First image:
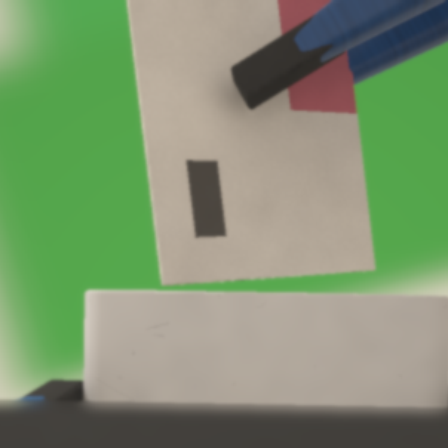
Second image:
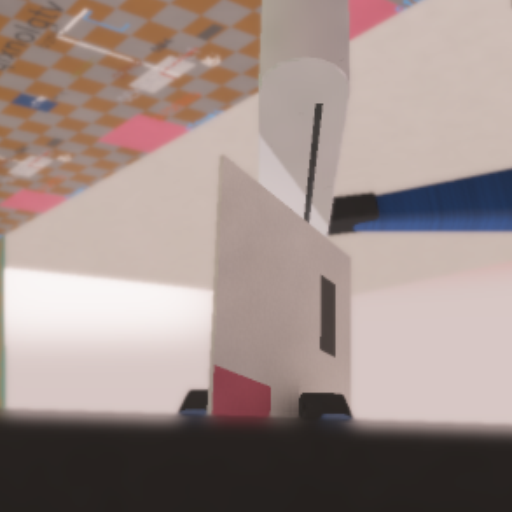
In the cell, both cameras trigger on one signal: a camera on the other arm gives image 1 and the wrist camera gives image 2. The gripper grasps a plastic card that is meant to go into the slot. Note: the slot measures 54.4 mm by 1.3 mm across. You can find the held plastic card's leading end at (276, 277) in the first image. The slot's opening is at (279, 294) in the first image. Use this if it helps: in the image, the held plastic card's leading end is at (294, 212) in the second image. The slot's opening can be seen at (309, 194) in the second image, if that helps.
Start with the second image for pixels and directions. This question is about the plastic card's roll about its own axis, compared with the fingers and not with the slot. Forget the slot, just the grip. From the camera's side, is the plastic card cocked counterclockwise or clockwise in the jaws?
counterclockwise

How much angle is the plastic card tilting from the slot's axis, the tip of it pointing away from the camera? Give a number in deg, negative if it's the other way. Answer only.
-8

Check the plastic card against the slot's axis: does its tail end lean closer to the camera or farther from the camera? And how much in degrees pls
8° farther

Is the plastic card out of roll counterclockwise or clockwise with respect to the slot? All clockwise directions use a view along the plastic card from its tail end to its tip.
counterclockwise

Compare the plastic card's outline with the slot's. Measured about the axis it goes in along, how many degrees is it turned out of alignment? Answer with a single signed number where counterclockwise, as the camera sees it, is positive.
+30 degrees

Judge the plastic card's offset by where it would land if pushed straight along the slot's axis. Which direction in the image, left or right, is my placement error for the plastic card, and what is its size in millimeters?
Left, 3.0 mm

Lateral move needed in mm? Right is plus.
3.0 mm

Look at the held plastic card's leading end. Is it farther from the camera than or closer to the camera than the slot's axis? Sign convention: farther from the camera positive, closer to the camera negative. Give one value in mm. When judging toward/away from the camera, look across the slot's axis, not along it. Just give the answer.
0.5
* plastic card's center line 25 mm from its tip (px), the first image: (263, 166)
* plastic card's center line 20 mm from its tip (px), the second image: (292, 306)
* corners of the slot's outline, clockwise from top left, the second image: (315, 107), (322, 107), (305, 258), (299, 258)
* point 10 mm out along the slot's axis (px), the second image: (309, 237)
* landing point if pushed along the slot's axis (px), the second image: (294, 196)
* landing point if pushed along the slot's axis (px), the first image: (276, 295)
